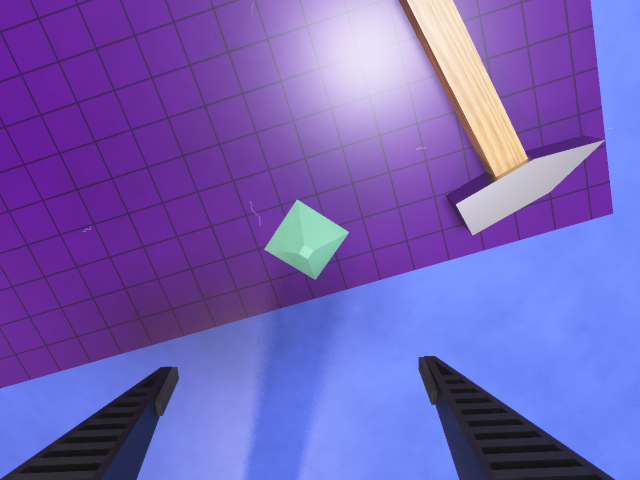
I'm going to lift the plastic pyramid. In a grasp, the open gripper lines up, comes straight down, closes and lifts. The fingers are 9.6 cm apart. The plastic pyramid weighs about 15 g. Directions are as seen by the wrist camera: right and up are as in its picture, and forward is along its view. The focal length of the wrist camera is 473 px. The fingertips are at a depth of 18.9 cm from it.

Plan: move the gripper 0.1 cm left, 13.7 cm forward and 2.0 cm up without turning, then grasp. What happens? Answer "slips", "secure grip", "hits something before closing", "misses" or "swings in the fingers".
misses

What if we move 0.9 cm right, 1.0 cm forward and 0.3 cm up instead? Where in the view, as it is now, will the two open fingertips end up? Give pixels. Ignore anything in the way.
[205, 358] and [433, 349]

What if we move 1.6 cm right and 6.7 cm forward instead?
[245, 337] and [421, 330]

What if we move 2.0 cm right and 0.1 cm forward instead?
[229, 371] and [467, 361]

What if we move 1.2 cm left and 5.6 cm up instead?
[148, 232] and [388, 223]
